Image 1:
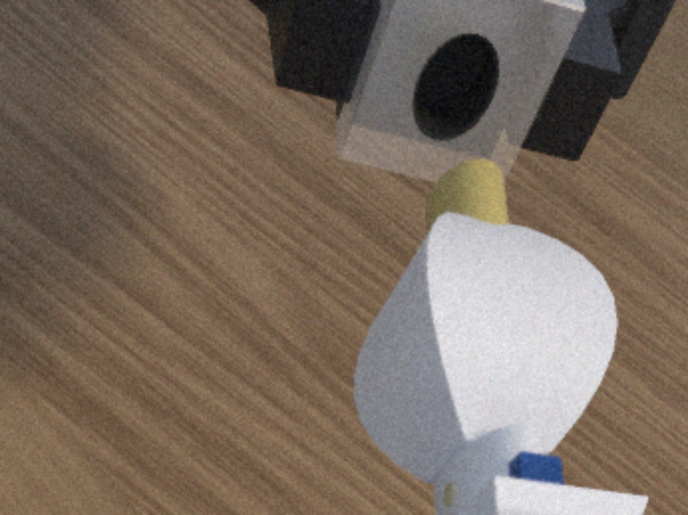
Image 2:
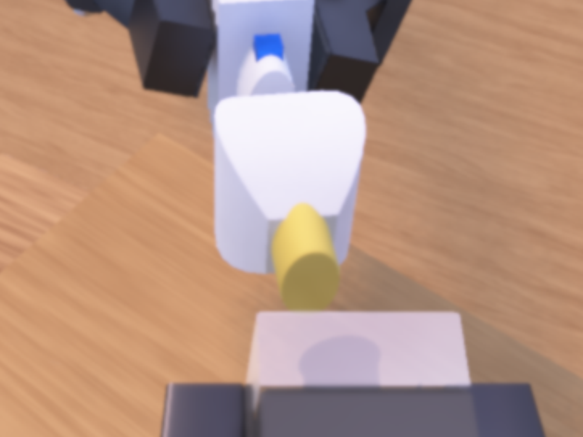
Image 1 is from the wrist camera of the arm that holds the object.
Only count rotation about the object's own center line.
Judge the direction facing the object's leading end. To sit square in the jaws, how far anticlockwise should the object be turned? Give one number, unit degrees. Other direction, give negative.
-17
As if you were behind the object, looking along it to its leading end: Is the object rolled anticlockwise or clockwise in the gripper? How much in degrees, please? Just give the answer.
Clockwise, 17°
